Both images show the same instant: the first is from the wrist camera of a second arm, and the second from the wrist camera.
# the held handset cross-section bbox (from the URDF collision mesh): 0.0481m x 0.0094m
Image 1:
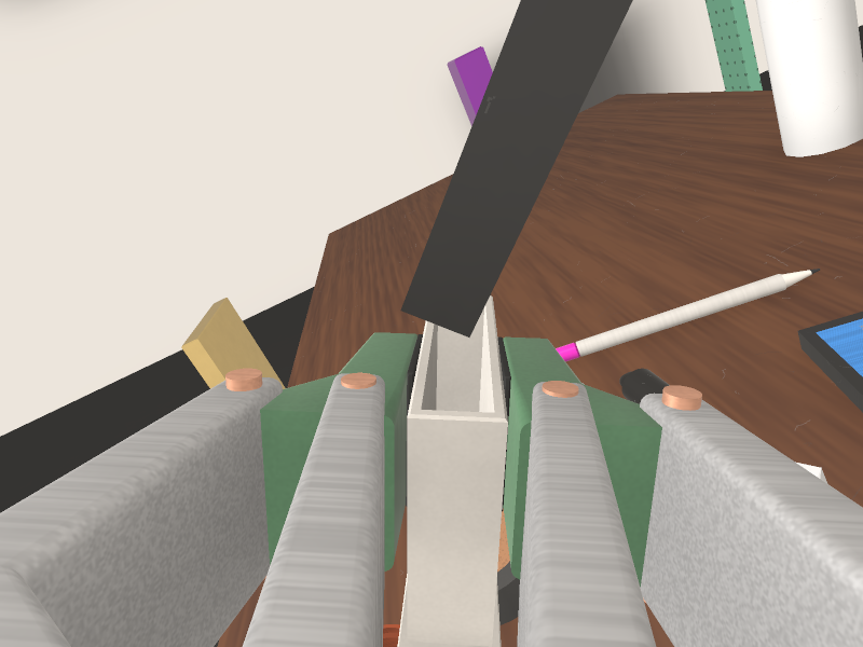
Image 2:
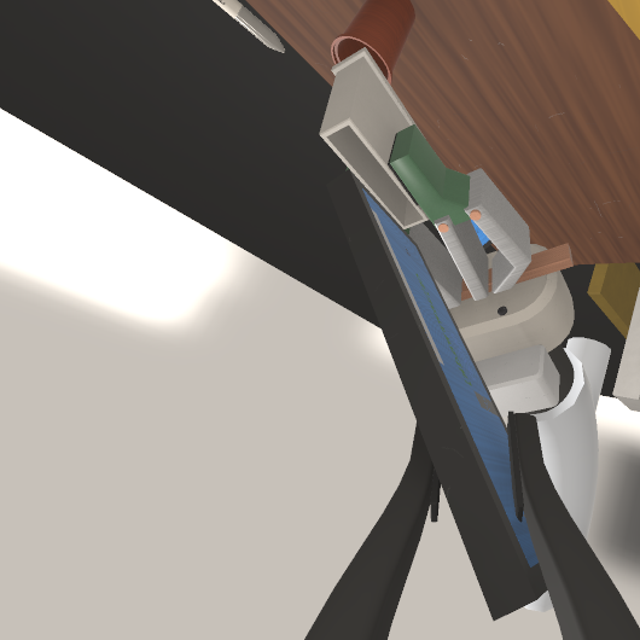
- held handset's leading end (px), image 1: (457, 247)
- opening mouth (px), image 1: (460, 341)
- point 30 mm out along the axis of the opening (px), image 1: (466, 165)
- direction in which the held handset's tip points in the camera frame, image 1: [-0.33, 0.78, 0.53]
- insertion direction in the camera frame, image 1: [-0.01, 0.93, 0.36]
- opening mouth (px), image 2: (379, 181)
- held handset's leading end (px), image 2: (377, 218)
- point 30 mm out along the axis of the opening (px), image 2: (371, 238)
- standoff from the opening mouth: 17.3 mm
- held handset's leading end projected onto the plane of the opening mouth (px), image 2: (381, 187)
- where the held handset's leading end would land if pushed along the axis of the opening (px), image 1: (454, 346)
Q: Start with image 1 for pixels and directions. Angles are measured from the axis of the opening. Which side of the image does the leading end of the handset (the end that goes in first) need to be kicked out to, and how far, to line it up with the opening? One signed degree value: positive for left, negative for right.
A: -19°
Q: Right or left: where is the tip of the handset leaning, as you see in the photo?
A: left
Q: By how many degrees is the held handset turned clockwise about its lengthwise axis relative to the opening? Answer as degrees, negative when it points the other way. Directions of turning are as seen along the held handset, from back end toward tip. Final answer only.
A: +4
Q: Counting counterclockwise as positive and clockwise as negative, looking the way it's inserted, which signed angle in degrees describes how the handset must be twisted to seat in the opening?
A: 4°
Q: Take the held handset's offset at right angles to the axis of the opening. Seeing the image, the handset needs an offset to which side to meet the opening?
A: The right
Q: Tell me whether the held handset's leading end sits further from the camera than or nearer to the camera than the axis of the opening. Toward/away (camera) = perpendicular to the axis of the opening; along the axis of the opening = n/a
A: nearer
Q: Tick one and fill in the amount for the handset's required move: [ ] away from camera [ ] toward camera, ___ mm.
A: Away from camera, 2.4 mm
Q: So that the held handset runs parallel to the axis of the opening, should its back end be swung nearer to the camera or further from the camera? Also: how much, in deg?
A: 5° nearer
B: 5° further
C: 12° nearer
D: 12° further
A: D
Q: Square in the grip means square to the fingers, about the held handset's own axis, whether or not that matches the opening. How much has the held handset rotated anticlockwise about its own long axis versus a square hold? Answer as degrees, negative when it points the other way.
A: +23
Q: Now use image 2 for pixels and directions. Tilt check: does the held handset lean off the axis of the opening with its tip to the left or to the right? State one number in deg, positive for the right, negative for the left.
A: -22
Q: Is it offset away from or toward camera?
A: Away
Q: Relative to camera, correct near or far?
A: Near
